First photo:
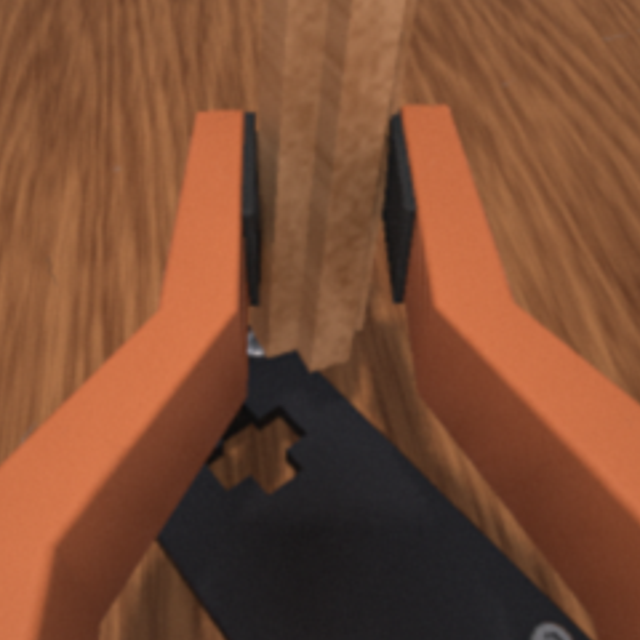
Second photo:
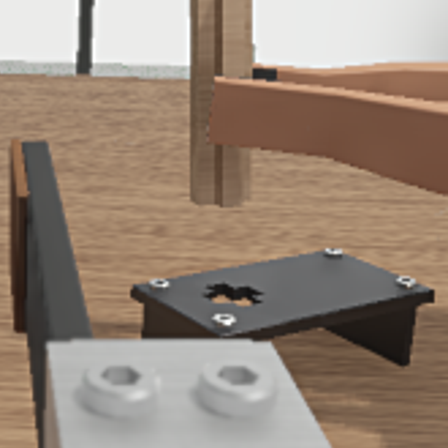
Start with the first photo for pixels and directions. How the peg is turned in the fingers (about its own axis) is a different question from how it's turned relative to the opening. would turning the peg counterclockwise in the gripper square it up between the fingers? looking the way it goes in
no

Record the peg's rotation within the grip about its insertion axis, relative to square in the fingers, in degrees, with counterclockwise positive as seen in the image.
+24°

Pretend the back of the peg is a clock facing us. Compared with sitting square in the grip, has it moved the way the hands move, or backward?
It has moved backward, 24°.

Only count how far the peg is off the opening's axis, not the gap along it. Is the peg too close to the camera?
No.

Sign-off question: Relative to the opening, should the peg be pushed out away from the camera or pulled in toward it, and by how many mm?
In toward the camera, 5.0 mm

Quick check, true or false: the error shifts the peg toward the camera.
False

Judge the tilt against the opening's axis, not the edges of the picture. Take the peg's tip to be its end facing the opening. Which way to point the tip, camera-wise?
Away from the camera.

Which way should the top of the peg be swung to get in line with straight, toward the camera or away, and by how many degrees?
Toward the camera, 4°

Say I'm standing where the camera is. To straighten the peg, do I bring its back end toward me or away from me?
Toward

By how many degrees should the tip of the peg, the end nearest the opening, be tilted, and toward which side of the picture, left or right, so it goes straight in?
3° to the right

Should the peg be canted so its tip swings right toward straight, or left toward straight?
Right

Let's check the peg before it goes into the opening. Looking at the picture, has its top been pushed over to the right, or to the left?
Right

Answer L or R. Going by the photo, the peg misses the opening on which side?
R

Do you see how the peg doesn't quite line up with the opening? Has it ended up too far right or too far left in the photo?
It's ended up too far right.

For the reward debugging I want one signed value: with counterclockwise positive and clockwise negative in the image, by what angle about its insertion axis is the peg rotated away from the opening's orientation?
-15°
